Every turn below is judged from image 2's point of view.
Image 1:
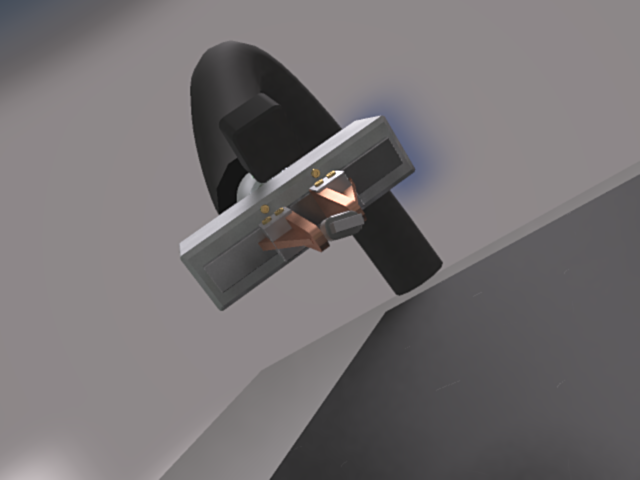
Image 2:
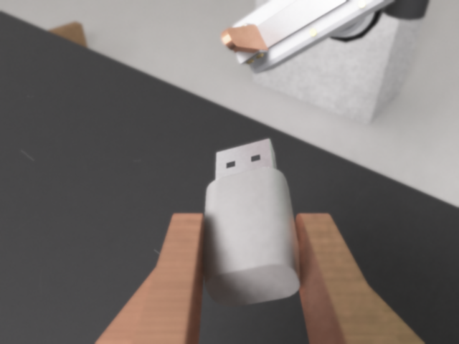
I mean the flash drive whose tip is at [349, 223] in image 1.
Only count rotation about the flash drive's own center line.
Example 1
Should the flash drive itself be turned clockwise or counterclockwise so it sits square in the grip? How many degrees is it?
Clockwise, 18°
